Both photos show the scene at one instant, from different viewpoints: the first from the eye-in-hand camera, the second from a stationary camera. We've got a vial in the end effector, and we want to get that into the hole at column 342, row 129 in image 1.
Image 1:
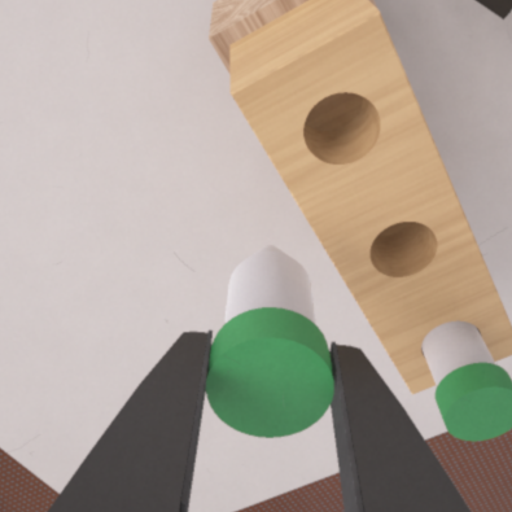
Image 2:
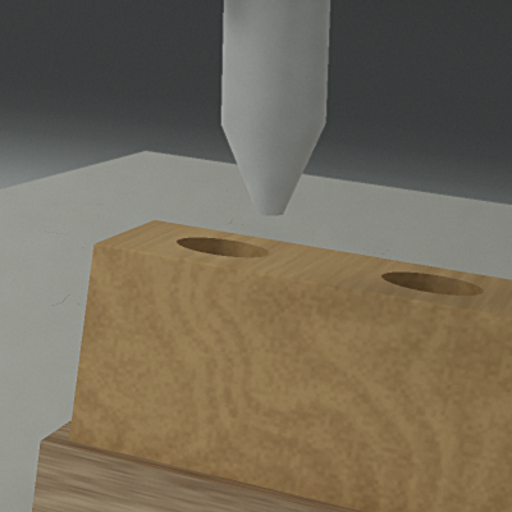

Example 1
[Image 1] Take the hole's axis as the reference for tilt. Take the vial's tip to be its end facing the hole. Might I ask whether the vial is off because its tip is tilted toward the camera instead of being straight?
No
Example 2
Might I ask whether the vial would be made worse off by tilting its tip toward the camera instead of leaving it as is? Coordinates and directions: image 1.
No
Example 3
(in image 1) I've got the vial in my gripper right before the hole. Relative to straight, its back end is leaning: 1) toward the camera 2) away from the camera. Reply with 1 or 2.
1
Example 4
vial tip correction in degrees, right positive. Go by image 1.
-2
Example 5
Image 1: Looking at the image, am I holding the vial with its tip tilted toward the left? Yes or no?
No
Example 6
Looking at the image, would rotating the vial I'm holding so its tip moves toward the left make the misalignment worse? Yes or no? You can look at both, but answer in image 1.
No
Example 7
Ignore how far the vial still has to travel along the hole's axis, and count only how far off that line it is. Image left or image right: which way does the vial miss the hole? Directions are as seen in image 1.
Image left
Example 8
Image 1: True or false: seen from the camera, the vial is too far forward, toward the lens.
False
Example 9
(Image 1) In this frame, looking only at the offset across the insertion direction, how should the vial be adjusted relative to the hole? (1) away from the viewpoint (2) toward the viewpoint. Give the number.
2
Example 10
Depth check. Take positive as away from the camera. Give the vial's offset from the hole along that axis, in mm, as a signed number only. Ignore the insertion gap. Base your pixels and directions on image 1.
+22.1
